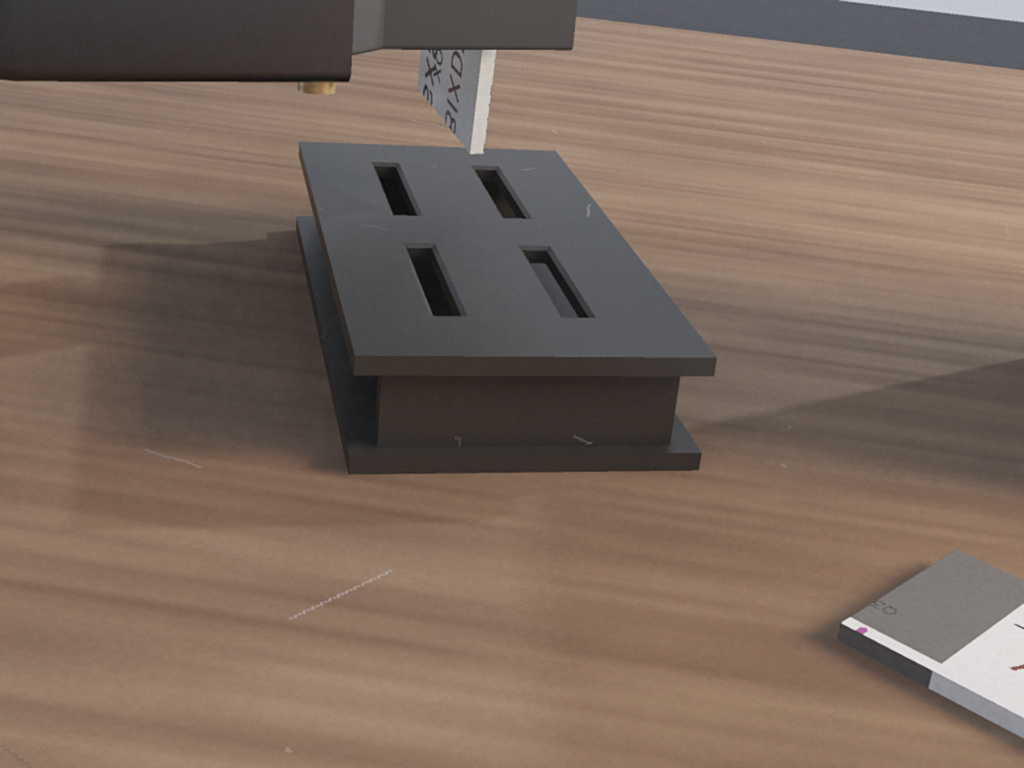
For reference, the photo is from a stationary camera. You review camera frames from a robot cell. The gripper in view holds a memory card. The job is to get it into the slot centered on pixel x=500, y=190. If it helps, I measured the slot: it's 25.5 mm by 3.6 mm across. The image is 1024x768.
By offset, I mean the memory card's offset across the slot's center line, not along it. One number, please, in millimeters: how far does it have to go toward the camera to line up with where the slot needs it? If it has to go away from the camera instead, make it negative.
+4 mm
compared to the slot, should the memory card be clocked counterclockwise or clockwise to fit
clockwise
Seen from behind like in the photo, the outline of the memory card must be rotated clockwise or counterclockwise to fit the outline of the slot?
clockwise
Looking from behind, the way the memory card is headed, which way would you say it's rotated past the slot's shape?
Counterclockwise.
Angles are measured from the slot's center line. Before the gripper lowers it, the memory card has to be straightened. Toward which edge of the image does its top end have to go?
Left
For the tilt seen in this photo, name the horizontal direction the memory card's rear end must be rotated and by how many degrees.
Left, 2°
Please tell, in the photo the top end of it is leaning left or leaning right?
right
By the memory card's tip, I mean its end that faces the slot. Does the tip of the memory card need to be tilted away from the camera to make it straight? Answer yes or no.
no
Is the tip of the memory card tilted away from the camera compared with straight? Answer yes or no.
yes
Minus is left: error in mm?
-9 mm
